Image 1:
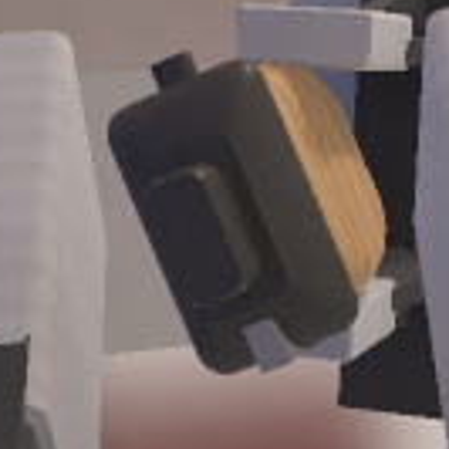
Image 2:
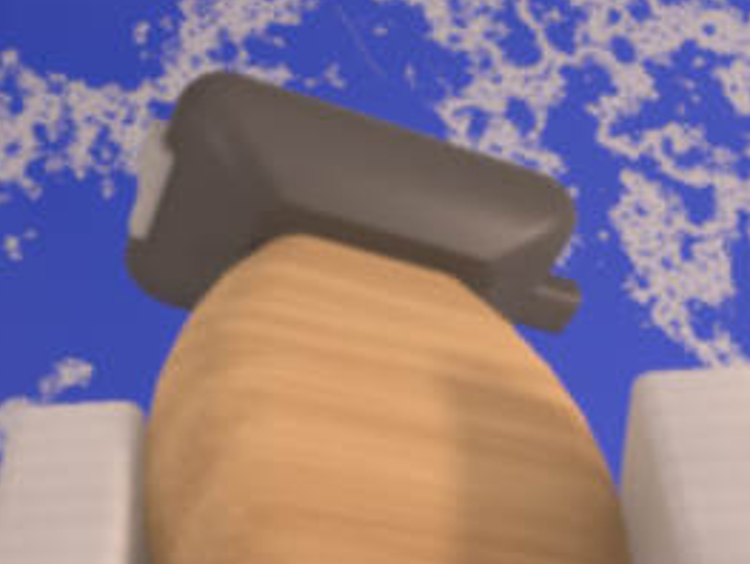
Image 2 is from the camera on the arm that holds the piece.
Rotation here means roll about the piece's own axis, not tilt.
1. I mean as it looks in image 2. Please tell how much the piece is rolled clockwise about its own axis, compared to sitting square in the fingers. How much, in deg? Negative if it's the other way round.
26
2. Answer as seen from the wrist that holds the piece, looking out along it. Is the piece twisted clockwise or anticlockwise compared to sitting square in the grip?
Clockwise
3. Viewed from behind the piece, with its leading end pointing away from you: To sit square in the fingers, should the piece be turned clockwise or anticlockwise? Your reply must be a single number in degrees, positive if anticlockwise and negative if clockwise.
26
